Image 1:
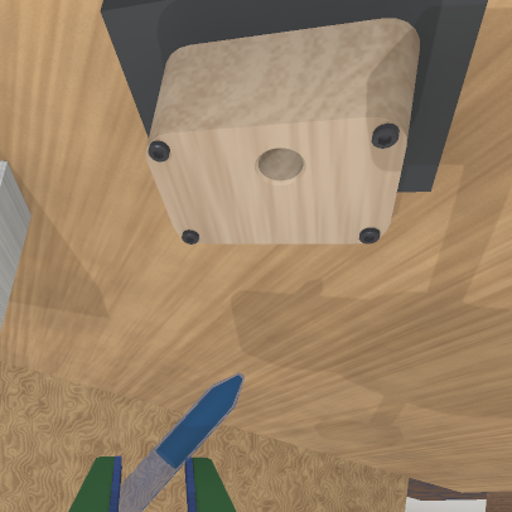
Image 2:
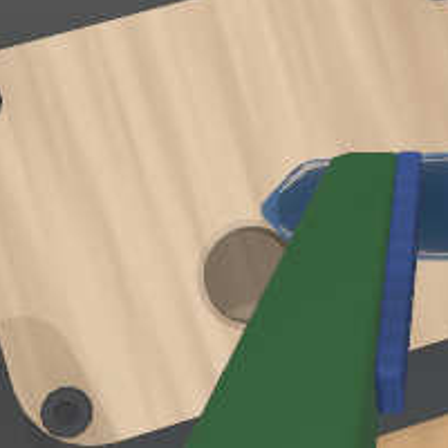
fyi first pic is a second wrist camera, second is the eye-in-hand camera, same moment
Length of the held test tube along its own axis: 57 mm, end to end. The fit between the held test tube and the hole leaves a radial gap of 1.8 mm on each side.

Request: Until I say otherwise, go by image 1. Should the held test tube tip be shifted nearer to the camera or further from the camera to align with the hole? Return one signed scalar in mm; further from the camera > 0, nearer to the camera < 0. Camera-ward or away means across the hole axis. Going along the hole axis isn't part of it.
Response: -6.3

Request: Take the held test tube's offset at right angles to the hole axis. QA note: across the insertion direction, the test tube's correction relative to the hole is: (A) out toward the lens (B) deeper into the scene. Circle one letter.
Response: A

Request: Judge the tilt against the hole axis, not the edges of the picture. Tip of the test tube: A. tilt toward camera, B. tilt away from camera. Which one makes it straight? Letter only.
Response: A

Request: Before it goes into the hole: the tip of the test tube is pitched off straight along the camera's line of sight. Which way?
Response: Away from the lens

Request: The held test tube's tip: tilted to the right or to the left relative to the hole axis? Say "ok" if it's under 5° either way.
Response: right

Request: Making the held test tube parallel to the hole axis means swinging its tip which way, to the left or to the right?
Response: left
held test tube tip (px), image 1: (241, 375)
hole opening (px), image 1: (280, 167)
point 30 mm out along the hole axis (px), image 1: (263, 261)
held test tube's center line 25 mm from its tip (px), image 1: (183, 440)
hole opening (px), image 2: (253, 275)
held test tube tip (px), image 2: (271, 209)
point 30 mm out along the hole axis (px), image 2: (262, 275)
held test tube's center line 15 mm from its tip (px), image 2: (363, 207)
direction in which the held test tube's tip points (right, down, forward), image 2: [-0.65, 0.03, 0.76]
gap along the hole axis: 61.9 mm
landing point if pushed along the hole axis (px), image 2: (250, 226)
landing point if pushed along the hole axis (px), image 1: (276, 183)
